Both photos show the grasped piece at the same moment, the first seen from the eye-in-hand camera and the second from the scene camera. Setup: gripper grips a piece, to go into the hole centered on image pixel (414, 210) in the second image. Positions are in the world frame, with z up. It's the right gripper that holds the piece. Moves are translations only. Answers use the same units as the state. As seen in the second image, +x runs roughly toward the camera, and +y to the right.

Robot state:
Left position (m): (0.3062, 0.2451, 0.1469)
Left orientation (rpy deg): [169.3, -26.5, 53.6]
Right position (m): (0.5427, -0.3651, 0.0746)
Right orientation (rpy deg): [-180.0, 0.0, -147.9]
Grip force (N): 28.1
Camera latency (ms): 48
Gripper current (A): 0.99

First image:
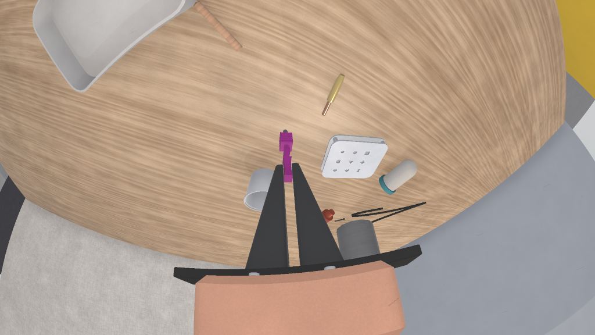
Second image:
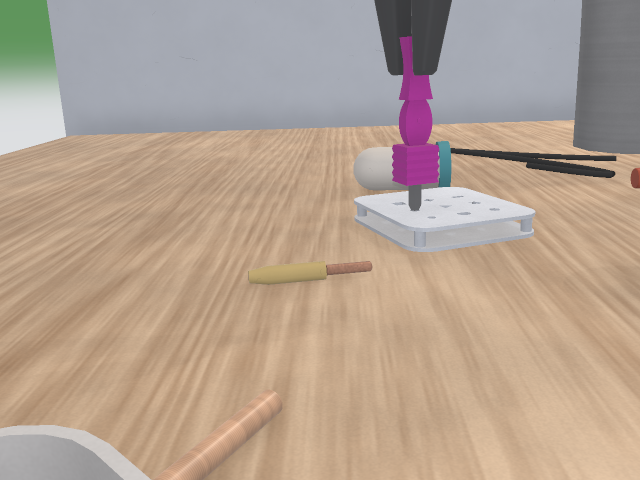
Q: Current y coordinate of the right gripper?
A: -0.3651 m
